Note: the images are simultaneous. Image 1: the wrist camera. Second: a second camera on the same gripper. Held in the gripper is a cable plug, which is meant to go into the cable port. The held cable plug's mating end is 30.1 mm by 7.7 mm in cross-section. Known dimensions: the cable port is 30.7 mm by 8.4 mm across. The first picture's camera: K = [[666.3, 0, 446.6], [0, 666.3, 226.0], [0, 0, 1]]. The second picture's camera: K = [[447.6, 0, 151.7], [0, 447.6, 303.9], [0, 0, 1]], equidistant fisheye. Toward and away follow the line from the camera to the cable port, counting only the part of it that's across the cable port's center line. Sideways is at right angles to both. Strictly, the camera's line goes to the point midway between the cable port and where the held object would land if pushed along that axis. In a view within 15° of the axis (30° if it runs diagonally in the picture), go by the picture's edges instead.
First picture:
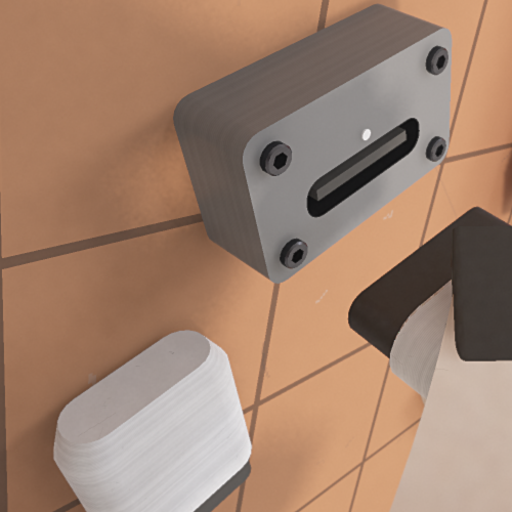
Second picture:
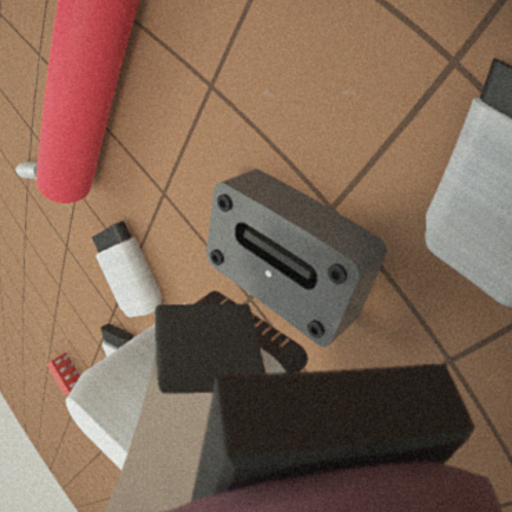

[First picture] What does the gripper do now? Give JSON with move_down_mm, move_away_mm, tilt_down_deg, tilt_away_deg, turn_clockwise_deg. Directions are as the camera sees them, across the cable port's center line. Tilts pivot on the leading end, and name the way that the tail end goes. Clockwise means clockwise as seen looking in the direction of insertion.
{"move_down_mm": -10.5, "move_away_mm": 10.5, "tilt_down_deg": -3, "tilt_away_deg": 3, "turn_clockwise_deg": 1}
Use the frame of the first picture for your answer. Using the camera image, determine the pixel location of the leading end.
(419, 264)
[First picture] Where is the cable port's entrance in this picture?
(367, 165)
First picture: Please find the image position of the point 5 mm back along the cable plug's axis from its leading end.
(443, 280)
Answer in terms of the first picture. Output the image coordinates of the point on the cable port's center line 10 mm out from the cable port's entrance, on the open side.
(408, 186)
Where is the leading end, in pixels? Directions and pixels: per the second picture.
(256, 328)
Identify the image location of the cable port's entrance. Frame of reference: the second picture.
(273, 254)
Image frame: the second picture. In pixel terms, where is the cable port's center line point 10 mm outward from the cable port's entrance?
(251, 268)
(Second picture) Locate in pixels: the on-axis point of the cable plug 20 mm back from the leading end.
(200, 375)
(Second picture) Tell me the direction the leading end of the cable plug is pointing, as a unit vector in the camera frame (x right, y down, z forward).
[0.72, -0.47, 0.50]
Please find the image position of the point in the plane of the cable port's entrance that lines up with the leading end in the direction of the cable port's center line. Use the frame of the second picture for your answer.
(314, 285)
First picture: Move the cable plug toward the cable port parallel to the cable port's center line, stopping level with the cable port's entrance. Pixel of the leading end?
(308, 200)
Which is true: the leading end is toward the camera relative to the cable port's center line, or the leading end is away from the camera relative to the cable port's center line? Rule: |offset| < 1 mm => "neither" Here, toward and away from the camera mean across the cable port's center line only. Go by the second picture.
toward
